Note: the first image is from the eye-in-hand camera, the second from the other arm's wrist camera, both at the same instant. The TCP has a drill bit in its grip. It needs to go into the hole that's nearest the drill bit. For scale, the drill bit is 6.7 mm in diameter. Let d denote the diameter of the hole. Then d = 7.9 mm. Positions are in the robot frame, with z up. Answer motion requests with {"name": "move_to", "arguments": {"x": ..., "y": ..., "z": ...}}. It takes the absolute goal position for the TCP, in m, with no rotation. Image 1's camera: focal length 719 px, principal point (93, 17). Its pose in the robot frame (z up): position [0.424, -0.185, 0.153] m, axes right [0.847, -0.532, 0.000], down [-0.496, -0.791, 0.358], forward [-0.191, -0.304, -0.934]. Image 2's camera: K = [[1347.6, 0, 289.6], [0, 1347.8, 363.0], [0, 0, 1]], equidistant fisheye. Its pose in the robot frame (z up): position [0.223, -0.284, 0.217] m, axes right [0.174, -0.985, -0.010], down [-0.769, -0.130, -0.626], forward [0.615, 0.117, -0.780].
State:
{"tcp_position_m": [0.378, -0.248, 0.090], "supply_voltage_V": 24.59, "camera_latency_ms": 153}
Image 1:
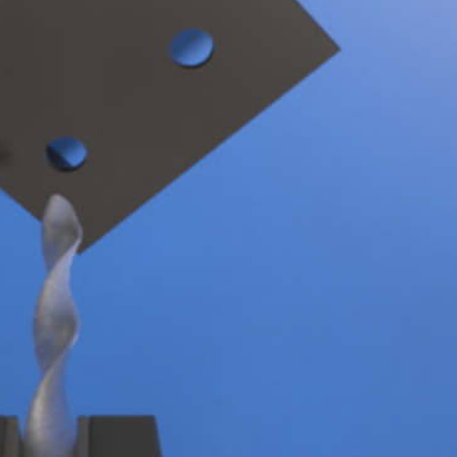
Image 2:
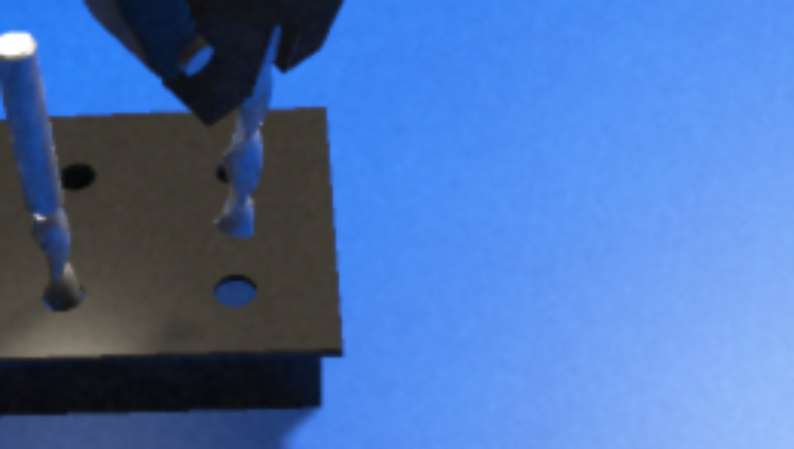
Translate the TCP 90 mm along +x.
{"name": "move_to", "arguments": {"x": 0.468, "y": -0.248, "z": 0.090}}

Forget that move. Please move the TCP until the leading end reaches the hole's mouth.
{"name": "move_to", "arguments": {"x": 0.378, "y": -0.248, "z": 0.074}}
